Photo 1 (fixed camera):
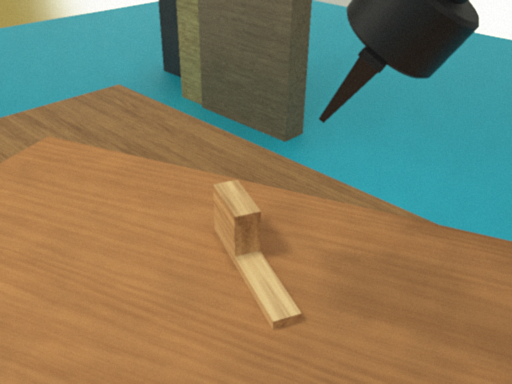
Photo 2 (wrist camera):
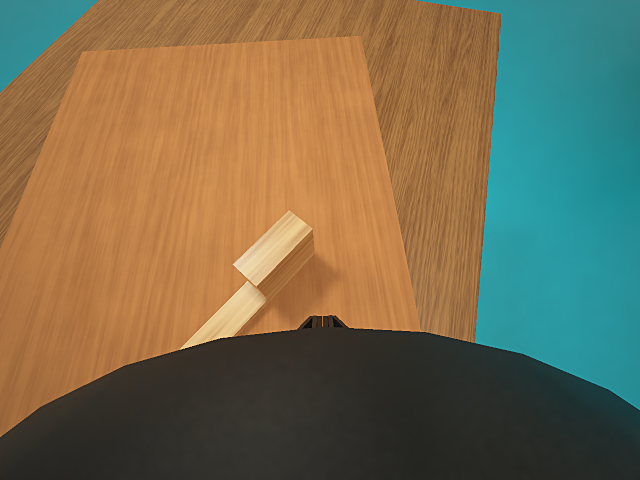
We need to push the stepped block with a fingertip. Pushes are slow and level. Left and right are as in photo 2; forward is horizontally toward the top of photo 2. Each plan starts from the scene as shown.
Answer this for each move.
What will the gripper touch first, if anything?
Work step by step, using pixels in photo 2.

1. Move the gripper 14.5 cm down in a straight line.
Path of the gripper's tip: [322, 322] to [323, 343]
Height above the table: 13.6 cm to -0.9 cm
After 13.4 cm, a finger hits the table at [328, 346].
Answer: The table

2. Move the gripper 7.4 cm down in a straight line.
Path of the gripper's tip: [322, 322] to [323, 337]
Height above the table: 13.6 cm to 6.2 cm
Nothing is in the way.
Answer: Nothing

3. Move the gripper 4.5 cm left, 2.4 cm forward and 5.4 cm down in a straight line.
Path of the gripper's tip: [322, 322] to [250, 294]
Height above the table: 13.6 cm to 8.2 cm
Nothing is in the way.
Answer: Nothing

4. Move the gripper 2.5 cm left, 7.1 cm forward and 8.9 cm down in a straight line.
Path of the gripper's tip: [322, 322] to [291, 245]
Height above the table: 13.6 cm to 4.6 cm
After 10.5 cm, a finger hits the stepped block at [288, 253].
Answer: The stepped block

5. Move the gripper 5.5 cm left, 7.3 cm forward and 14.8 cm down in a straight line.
Path of the gripper's tip: [322, 322] to [268, 266]
Height above the table: 13.6 cm to -1.2 cm
After 10.6 cm, a finger hits the stepped block at [272, 274].
Answer: The stepped block
